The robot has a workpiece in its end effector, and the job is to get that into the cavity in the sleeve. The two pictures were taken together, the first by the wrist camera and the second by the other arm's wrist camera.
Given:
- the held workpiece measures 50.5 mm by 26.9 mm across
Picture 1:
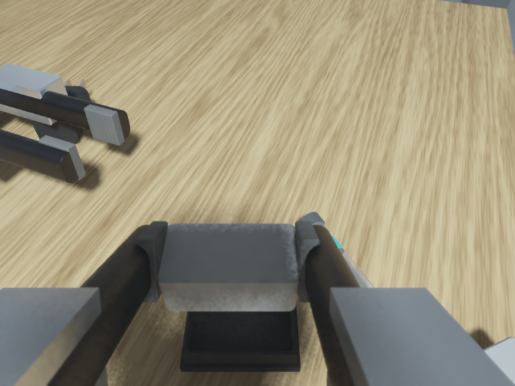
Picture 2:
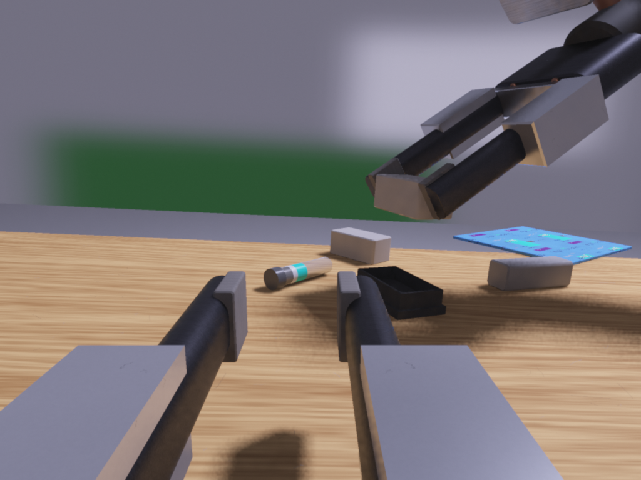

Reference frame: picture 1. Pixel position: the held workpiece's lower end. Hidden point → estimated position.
(232, 282)

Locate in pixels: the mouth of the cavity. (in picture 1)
(240, 323)

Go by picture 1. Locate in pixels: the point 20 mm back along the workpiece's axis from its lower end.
(229, 253)

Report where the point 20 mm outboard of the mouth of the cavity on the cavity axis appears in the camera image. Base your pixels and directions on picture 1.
(239, 303)

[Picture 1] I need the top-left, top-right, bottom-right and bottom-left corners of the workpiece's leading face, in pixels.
(176, 256), (289, 256), (293, 310), (167, 310)

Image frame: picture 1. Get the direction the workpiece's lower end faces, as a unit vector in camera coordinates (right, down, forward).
[0.00, 0.70, 0.72]

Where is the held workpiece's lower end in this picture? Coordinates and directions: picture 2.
(410, 212)

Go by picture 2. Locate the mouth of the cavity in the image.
(397, 278)

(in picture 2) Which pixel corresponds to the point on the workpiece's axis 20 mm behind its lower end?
(413, 180)

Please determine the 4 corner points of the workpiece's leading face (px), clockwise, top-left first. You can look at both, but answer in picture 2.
(373, 207), (405, 206), (451, 219), (416, 219)

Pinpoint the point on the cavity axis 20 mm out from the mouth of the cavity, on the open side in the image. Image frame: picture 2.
(400, 248)

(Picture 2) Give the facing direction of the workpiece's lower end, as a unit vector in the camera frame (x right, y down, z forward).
[-0.05, 0.98, 0.21]

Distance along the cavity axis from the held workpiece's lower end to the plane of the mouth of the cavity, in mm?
43.6 mm

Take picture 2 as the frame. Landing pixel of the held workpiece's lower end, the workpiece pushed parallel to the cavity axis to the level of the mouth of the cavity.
(404, 278)

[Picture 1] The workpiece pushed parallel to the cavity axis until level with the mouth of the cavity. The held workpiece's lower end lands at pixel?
(236, 329)

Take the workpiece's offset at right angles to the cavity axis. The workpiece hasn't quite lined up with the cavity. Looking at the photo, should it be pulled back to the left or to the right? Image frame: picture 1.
It should be pulled back to the right.

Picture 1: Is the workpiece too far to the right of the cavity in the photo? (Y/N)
N

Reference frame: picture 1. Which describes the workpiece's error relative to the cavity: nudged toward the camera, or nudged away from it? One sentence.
It's nudged toward the camera.

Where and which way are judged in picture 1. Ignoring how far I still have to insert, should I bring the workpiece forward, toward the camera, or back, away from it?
I should bring it back.

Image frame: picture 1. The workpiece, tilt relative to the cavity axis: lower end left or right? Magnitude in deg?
0°

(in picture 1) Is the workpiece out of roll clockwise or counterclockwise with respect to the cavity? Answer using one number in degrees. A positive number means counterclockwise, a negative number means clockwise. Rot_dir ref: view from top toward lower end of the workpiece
0
